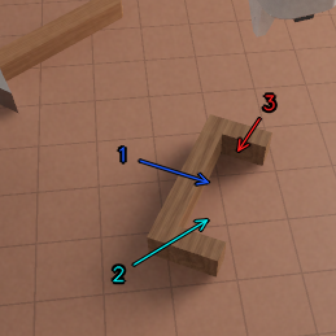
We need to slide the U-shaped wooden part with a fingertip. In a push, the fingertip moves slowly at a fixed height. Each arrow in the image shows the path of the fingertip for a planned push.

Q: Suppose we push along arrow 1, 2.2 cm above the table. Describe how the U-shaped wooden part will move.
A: It slides along with almost no turn.
